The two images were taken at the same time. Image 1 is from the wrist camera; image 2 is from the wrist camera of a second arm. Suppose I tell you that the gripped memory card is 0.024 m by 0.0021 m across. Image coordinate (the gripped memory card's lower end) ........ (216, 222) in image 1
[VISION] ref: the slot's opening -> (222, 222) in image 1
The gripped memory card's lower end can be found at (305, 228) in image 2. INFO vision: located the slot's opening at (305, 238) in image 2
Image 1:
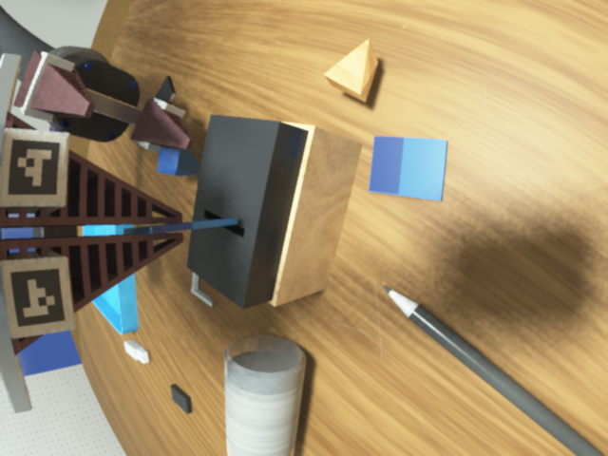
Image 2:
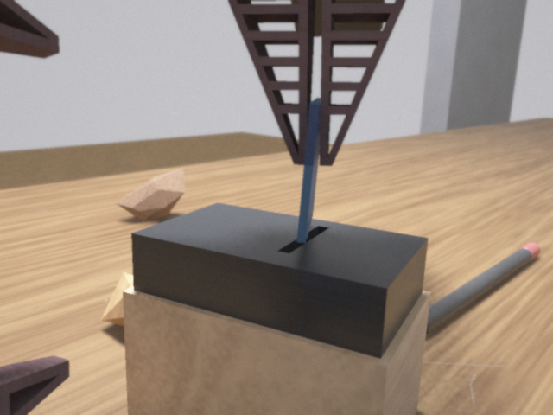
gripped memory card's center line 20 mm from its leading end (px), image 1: (168, 227)
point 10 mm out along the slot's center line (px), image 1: (200, 223)
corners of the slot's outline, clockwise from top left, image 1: (204, 209), (245, 228), (243, 237), (203, 217)
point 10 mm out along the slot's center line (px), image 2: (307, 200)
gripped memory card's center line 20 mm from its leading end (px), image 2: (313, 150)
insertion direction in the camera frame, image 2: [-0.03, 0.97, 0.25]
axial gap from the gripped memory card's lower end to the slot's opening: 2.6 mm
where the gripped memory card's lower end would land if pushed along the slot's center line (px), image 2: (304, 238)
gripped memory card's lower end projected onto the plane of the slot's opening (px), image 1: (222, 222)
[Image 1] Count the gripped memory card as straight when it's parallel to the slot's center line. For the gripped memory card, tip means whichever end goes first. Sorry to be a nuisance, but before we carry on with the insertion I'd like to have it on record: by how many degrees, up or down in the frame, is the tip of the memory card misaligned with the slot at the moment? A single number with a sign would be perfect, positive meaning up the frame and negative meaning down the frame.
+3°
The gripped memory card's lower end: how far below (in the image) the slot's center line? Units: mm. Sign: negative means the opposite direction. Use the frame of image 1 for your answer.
-0.1
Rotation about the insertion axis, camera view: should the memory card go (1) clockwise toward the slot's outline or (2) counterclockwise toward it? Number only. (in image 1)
1
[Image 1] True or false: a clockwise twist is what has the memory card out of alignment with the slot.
False
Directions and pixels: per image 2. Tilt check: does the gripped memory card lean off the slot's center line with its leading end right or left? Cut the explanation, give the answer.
left
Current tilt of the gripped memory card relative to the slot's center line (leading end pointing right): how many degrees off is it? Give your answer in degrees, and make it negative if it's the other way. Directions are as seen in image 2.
-3
